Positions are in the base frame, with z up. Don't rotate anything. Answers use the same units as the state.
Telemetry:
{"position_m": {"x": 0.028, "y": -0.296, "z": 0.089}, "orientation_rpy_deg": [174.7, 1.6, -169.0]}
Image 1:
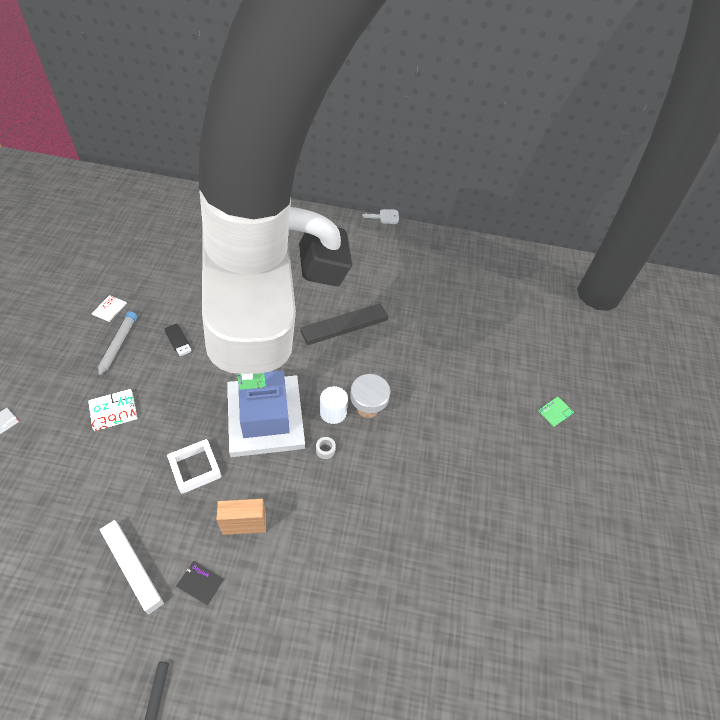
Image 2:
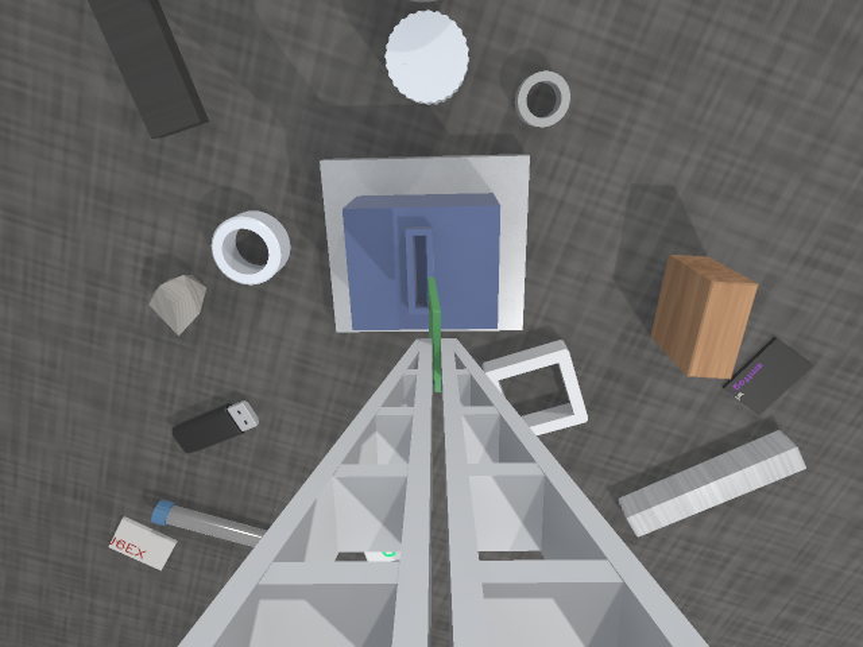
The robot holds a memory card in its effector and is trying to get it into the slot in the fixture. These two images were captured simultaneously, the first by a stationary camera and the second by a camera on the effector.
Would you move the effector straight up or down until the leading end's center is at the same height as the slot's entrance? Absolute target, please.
{"x": 0.028, "y": -0.296, "z": 0.072}
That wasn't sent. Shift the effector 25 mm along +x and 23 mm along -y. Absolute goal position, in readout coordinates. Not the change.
{"x": 0.053, "y": -0.319, "z": 0.089}
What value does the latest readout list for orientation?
[174.7, 1.6, -169.0]
